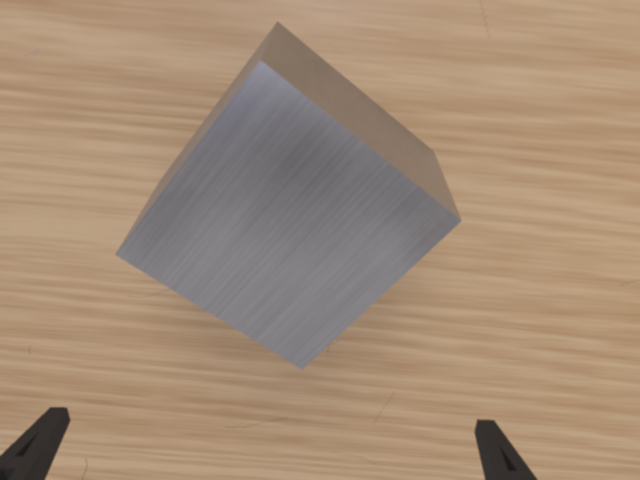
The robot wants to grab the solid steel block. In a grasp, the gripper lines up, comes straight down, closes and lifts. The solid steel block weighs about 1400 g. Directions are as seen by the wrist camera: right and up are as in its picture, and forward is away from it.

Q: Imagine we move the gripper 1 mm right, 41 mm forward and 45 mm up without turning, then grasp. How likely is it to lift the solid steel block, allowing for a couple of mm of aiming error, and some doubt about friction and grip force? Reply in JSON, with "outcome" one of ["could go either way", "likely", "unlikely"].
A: {"outcome": "could go either way"}
